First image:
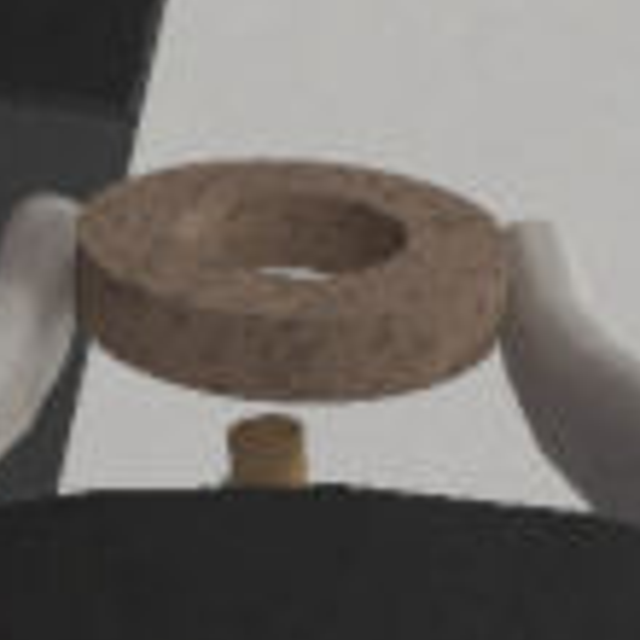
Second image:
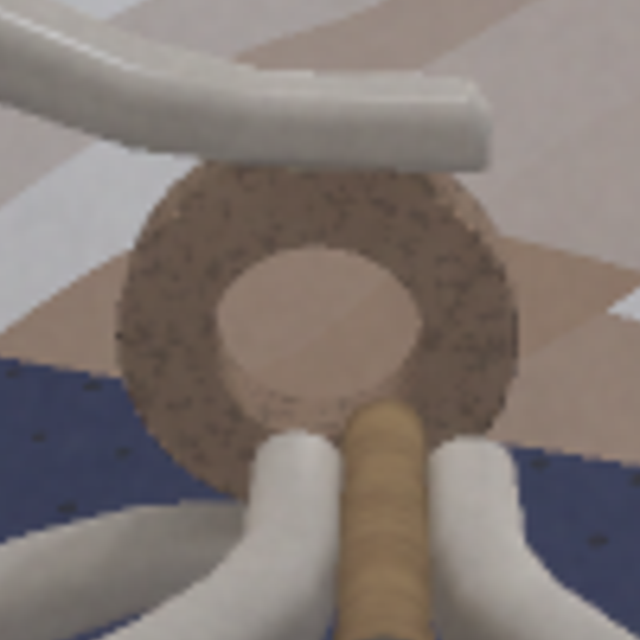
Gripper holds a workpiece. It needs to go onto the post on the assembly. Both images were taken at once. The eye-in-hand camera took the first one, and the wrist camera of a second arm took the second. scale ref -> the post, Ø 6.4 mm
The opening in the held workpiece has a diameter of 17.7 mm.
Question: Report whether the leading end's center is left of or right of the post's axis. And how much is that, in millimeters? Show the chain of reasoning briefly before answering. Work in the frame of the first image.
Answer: Leading end at [288, 313], post at [265, 430]
Gap along the axis ≈ 12.6 mm
Pushed straight on, it lands at [303, 457]
Its miss has a component of 35.3 px right
Scale that way ≈ 12.4 px/mm
Offset = 35.3 / 12.4 = 2.8 mm
So: Right, 2.8 mm
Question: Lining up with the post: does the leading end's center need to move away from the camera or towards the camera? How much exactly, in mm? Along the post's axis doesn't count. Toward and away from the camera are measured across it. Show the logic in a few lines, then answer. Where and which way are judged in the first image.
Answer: The first image: leading end at [288, 313], post at [265, 430]
The second image: leading end at [317, 344], post at [383, 436]
Let g be the gap along the axis, d the offset away from the first image's camera, and s the offset to the right in the first image
s ≈ 2.9 mm
In the first image it looks 8.9 mm out along the axis: 0.9 g + 0.43 d = 8.9
In the second image it looks -5.5 mm across the axis (right is positive): 1.0 d + 0.09 s = -5.5
Solving: g = 12.6 mm, d = -5.8 mm
So: Away, 5.8 mm
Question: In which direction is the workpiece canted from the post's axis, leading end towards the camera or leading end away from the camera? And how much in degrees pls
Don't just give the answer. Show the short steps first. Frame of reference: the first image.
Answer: If it were straight, the workpiece would be seen about 67° from end-on
It's seen about 67° from end-on
Its tail end leans 67 - 67 = 0°
So: 0°
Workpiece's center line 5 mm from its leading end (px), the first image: [292, 253]
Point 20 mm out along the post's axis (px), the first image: [240, 203]
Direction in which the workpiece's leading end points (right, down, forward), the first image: [-0.04, 0.97, 0.24]
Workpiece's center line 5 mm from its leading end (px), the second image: [318, 317]
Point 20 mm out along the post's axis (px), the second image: [383, 354]
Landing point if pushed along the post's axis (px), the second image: [313, 396]
